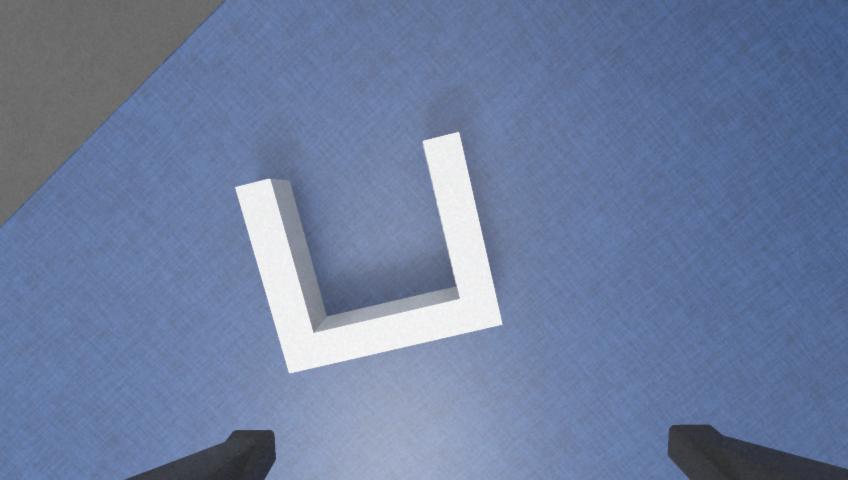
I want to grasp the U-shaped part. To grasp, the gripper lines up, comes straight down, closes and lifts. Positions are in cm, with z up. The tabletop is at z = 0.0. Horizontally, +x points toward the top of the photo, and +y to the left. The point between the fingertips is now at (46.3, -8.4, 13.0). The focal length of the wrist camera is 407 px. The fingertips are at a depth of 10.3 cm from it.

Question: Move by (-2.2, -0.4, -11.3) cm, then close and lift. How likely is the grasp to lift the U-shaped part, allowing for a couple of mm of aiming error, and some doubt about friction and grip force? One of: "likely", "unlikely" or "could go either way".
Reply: unlikely
